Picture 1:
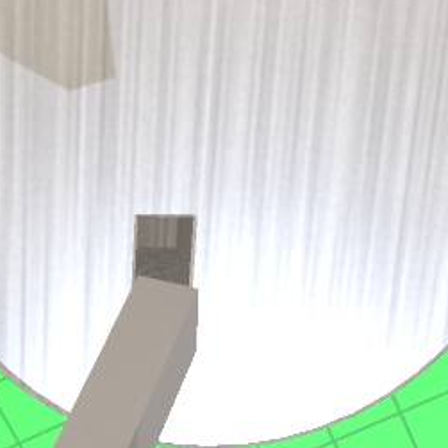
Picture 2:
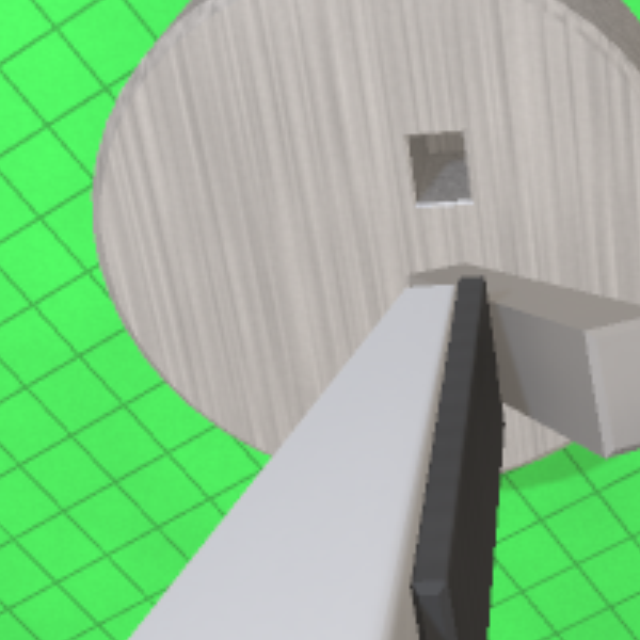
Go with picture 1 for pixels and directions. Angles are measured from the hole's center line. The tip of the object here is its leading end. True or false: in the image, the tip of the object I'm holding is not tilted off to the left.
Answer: True

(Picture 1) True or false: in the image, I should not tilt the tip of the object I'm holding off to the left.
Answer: False

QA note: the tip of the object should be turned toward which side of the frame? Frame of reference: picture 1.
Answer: Left

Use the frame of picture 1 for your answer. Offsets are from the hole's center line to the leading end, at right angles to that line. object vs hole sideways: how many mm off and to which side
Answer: 1 mm, left

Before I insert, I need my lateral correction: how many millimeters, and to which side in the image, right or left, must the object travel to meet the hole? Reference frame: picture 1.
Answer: 1 mm, right

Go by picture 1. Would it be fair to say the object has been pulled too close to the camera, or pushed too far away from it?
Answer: pulled

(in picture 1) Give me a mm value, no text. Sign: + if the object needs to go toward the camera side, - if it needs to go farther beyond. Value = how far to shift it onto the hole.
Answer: -4

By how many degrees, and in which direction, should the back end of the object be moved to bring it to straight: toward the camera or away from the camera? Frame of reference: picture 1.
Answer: 16°, toward the camera
